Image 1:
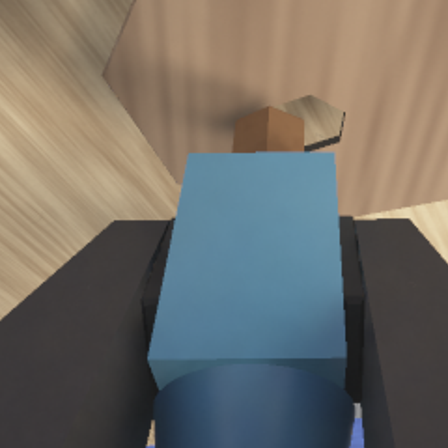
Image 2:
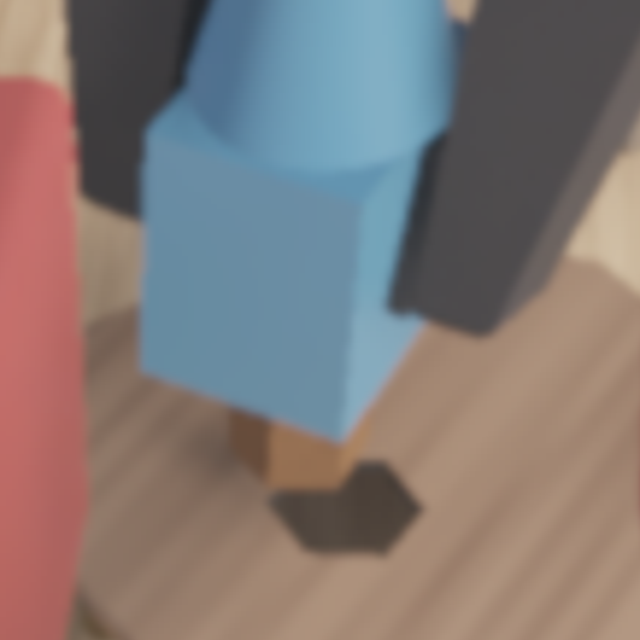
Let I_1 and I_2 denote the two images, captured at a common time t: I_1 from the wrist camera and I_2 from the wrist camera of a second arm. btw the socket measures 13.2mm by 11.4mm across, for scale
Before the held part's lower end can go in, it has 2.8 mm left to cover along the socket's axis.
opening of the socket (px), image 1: (306, 125)
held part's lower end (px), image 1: (271, 132)
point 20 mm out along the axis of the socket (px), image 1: (307, 238)
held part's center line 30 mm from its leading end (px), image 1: (259, 333)
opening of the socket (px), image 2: (345, 505)
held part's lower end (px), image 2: (297, 448)
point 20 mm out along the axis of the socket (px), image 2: (362, 323)
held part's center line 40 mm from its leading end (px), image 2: (327, 56)
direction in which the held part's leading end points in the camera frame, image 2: [-0.07, 0.75, 0.65]
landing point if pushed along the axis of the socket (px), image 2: (295, 472)
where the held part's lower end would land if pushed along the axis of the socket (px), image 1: (271, 118)

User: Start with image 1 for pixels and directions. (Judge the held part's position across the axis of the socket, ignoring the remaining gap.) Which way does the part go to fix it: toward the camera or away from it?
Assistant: Away from the camera, 1.4 mm.

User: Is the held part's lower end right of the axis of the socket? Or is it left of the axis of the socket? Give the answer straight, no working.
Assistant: left

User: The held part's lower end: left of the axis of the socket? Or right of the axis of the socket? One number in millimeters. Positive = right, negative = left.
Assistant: -5.3
